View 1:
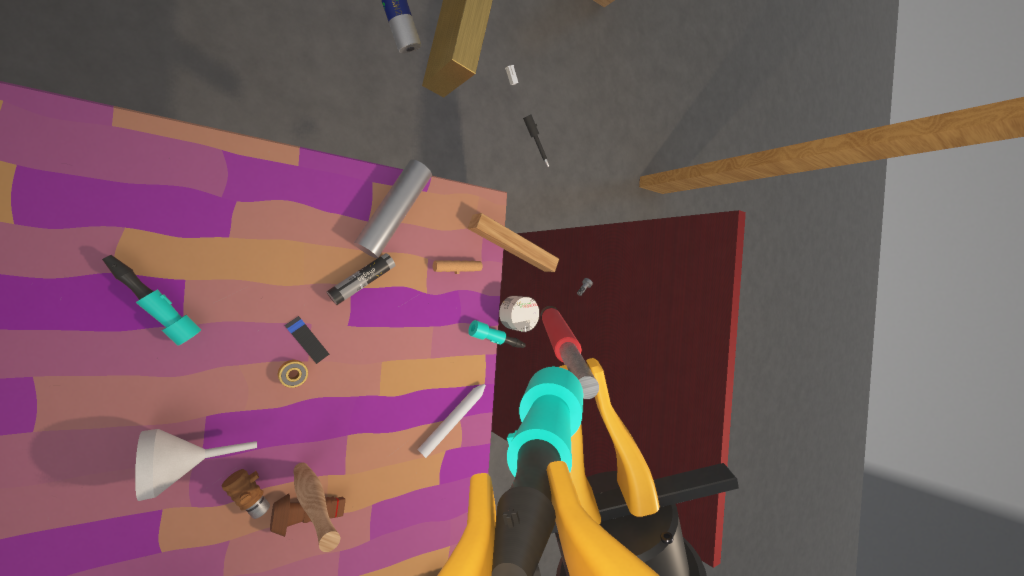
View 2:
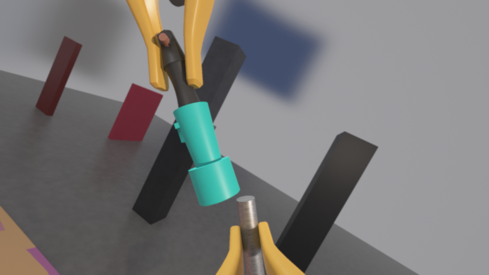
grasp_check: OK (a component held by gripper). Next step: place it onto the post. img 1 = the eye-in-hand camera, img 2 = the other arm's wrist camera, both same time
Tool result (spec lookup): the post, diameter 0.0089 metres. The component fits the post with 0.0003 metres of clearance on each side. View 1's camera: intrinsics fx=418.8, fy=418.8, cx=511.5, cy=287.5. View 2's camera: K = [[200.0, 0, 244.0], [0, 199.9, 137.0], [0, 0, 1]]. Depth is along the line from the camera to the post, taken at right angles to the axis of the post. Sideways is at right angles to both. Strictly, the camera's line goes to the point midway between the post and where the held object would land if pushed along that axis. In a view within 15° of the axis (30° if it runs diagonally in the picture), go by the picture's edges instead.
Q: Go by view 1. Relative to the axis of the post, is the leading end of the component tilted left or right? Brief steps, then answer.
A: Leading end at [555, 393]
50 mm back along its center line: [536, 468]
If it were straight, that would be at [575, 465]
The difference has a component of 37.3 px left
At about 3.93 px/mm, that's 37.3 / 3.93 = 9.5 mm
Its rear end leans asin(9.5 / 50) = 11° that way, so its leading end points right
Answer: Right
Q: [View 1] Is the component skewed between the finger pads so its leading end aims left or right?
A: Right
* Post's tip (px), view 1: [587, 387]
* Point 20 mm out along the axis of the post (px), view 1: [598, 409]
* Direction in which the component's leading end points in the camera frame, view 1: [0.19, -0.14, 0.97]
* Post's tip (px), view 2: [245, 198]
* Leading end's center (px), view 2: [220, 196]
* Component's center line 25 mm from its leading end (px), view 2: [204, 148]
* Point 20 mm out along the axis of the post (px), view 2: [240, 157]
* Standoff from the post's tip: 2.1 mm
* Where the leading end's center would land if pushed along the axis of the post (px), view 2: [220, 200]
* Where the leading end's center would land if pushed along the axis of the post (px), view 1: [554, 391]
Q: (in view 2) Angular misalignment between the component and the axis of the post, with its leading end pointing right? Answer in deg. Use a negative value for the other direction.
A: 11
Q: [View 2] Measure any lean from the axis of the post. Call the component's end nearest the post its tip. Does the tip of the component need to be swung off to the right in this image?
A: No.
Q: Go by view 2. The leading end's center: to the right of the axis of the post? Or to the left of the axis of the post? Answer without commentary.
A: Left
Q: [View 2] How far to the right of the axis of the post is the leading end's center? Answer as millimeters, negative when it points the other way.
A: -12.1
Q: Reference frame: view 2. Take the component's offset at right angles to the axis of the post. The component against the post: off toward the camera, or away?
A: away
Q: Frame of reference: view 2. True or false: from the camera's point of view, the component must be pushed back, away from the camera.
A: False
